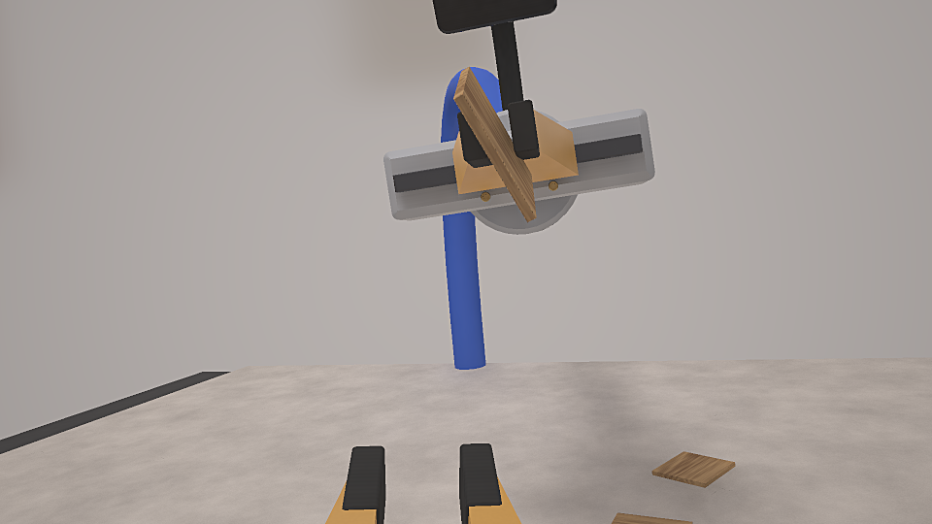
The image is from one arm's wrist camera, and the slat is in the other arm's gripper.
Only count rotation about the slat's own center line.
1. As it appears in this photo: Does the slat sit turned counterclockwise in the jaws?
Yes
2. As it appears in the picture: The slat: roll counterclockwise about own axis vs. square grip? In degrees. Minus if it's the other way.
20
